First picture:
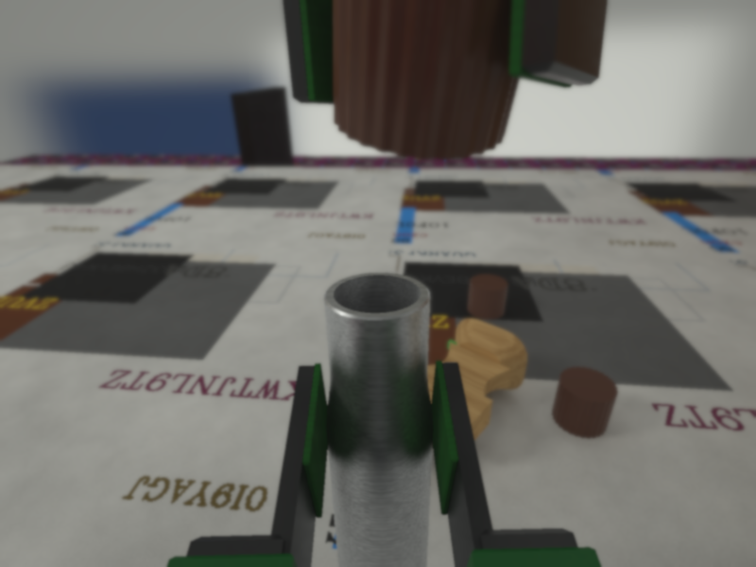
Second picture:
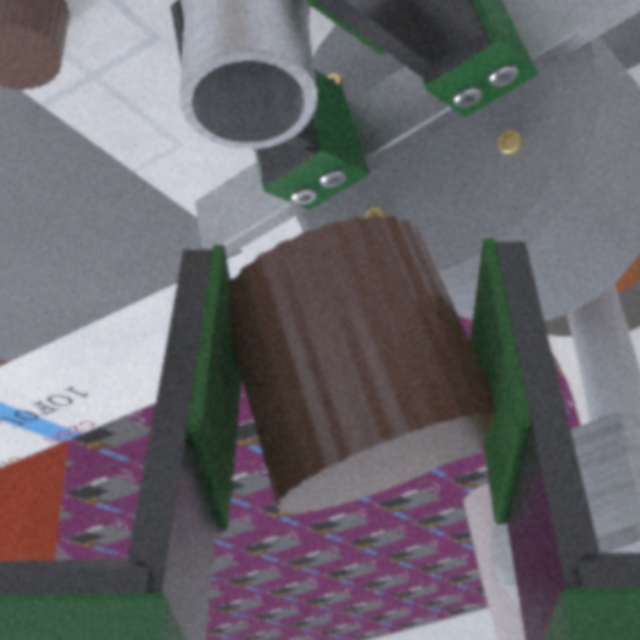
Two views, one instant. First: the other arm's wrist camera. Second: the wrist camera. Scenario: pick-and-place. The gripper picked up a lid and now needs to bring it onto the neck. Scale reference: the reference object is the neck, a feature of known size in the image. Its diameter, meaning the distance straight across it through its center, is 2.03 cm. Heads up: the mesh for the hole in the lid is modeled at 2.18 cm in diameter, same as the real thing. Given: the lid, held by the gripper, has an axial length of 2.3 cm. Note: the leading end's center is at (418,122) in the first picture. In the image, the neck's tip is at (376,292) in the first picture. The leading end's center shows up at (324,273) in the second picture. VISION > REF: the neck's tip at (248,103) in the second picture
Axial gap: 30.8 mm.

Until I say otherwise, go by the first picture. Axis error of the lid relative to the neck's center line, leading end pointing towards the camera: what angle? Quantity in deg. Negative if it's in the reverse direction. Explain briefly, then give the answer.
If it were straight, the lid would be seen about 86° from end-on
It's seen about 70° from end-on
Its back end leans 86 - 70 = 16° closer to the camera, so its leading end points farther from the camera
Answer: -16
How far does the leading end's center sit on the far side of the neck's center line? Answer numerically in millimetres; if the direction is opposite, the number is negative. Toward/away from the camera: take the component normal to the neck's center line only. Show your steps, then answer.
The first picture: leading end at (418,122), neck at (376,292)
The second picture: leading end at (324,273), neck at (248,103)
Let g be the gap along the axis, d the offset away from the first picture's camera, and s the offset to the right in the first picture
s ≈ 7.0 mm
In the first picture it looks 25.3 mm out along the axis: 0.9 g + 0.43 d - 0.02 s = 25.3
In the second picture it looks 20.6 mm out along the axis: 0.68 g - 0.56 d - 0.47 s = 20.6
Solving: g = 30.8 mm, d = -5.3 mm
Answer: -5.3
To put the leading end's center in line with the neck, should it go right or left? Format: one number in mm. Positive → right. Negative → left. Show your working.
Leading end at (418,122), neck at (376,292)
Gap along the axis ≈ 30.8 mm
Pushed straight on, it lands at (415,305)
Its miss has a component of 38.0 px right
Scale that way ≈ 5.4 px/mm
Offset = 38.0 / 5.4 = 7.0 mm
Answer: -7.0
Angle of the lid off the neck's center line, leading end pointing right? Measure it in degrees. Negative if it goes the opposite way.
-5
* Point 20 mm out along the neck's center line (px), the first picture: (374,187)
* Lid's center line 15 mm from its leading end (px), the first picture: (434,3)
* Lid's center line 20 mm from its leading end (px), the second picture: (383,438)
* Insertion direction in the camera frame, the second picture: [-0.08, -0.69, 0.72]
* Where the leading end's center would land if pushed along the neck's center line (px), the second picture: (308,100)
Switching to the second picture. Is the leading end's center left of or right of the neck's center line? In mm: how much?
Right, 8.8 mm
